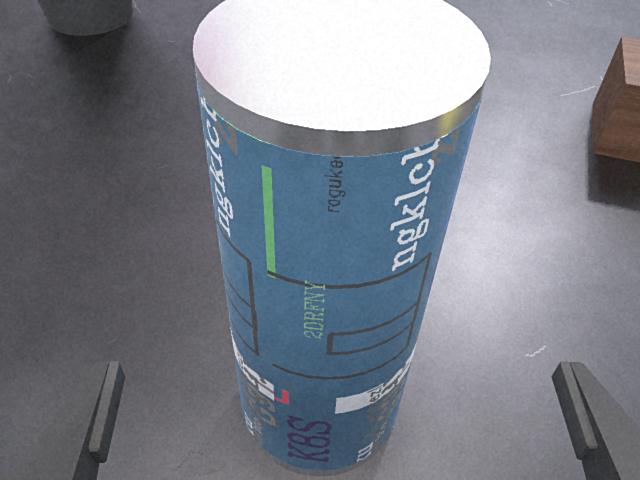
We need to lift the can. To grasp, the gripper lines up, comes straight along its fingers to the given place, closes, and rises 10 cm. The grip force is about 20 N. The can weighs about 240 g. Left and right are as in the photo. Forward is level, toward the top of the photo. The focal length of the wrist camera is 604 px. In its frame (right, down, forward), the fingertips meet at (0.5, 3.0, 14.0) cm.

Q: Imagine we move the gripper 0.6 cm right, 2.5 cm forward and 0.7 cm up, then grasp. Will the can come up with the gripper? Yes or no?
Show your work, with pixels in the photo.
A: Open fingertips: (162, 264) and (560, 266)
Their height above the table: 7.4 cm
Way in: clear.
The fingers overlap it by 2.4 cm from their tips.
Width at the pads: 5.1 cm
Once gripped, the pads press on it about 5° from head-on.
Weight: about 240 g
Center of mass: (327, 275)
The pads can hold that.
Answer: Yes

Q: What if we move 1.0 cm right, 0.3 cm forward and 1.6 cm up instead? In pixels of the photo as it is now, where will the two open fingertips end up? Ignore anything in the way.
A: (157, 318) and (620, 319)

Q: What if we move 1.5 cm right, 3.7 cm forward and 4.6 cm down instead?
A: (224, 344) and (527, 344)

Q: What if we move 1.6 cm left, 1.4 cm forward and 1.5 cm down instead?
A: (84, 347) and (463, 347)
